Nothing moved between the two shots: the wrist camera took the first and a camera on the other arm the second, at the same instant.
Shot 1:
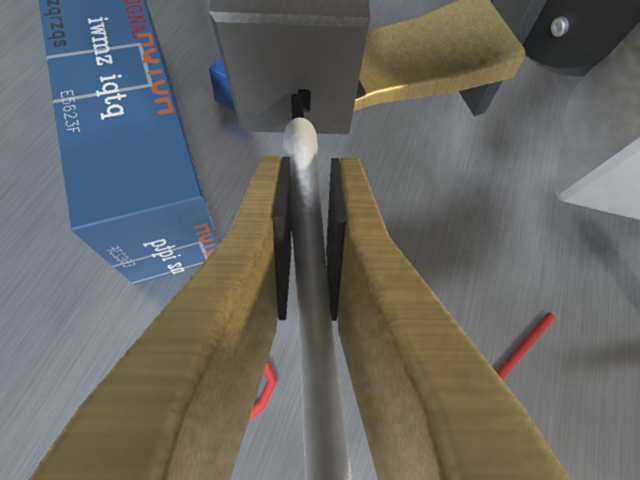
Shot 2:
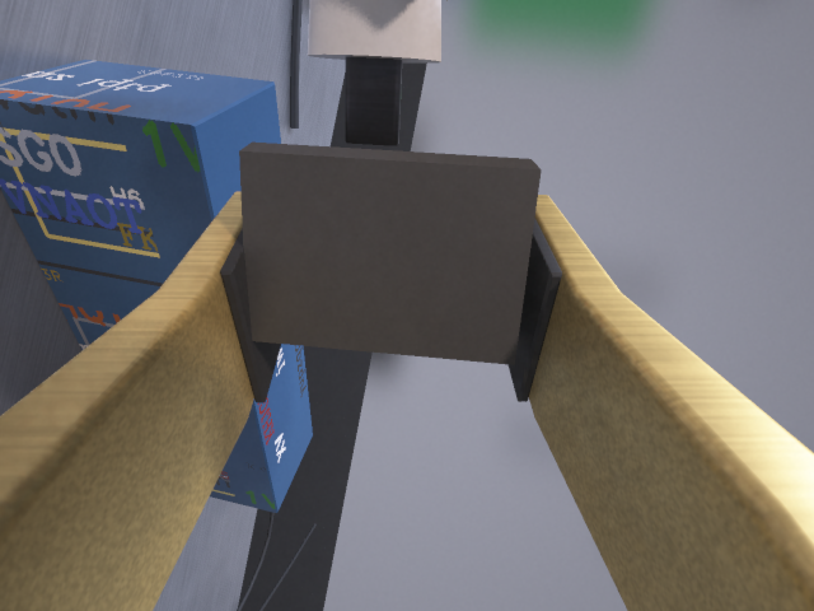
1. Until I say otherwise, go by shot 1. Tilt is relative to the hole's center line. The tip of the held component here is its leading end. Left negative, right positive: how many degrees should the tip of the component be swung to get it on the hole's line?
5.6°
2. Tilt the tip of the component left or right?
Right
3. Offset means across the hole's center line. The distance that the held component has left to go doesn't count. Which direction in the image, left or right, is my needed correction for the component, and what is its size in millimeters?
Right, 1.7 mm
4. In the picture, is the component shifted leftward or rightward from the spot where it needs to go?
It's shifted leftward.
